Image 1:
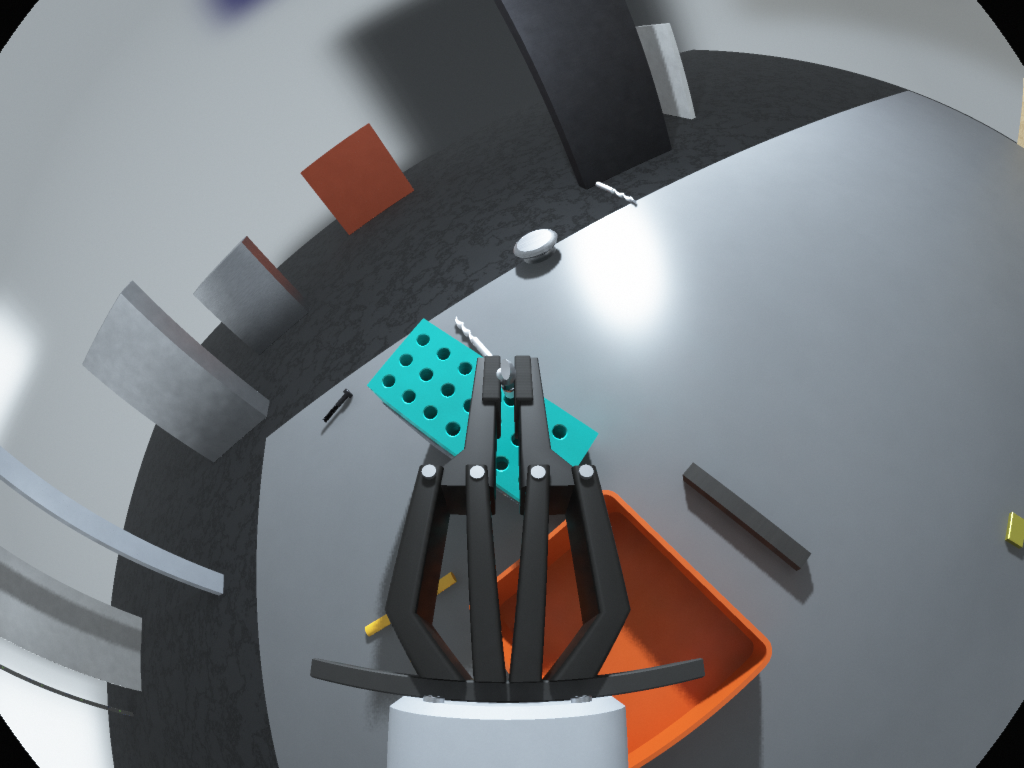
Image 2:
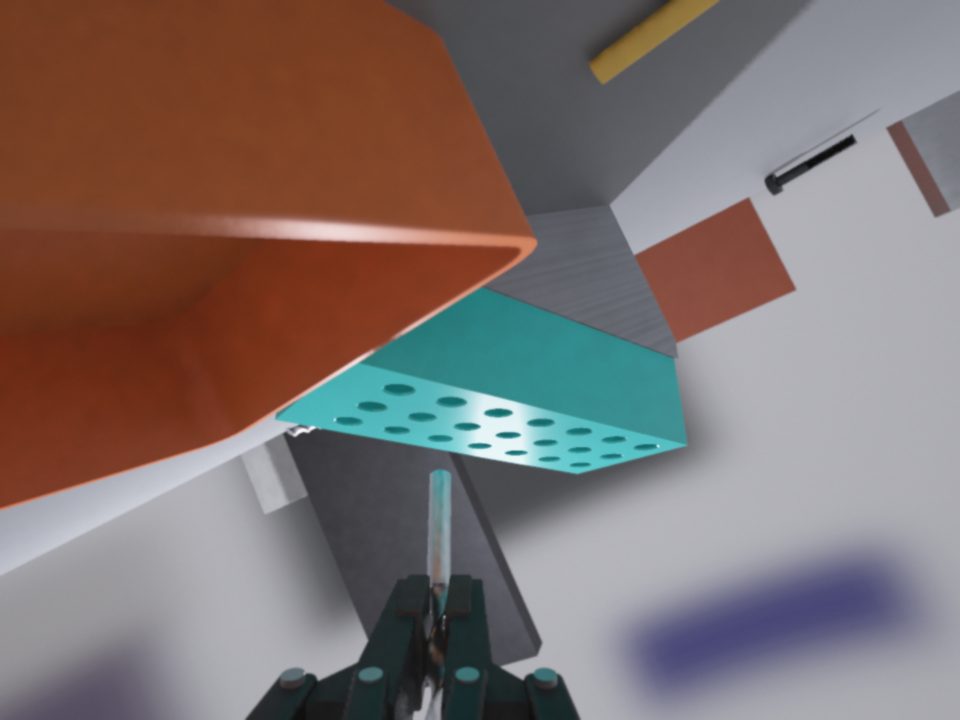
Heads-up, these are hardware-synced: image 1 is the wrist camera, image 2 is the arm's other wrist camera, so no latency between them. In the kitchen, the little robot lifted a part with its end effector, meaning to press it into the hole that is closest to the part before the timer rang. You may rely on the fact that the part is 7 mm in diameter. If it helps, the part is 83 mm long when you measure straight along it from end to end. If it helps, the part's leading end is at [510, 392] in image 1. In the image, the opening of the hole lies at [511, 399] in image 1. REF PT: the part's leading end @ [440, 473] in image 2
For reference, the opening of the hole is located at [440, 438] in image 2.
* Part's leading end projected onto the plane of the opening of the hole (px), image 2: [441, 438]
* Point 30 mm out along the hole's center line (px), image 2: [437, 528]
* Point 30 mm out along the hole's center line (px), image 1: [511, 381]

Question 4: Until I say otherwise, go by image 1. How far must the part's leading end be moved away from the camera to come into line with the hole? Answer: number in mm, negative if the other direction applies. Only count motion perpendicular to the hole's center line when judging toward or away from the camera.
-0.4

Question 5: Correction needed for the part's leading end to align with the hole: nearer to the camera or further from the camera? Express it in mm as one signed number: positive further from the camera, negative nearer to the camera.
-0.4

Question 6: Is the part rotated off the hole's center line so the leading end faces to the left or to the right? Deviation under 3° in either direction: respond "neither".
neither

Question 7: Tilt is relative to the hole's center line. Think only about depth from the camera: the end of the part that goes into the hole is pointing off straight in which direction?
Away from the camera

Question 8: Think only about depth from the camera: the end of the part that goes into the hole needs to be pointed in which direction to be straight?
Toward the camera
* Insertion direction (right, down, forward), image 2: [0.00, -0.91, 0.41]
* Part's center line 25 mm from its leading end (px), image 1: [509, 387]
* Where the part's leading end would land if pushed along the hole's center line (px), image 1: [510, 398]
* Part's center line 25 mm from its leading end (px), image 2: [439, 547]
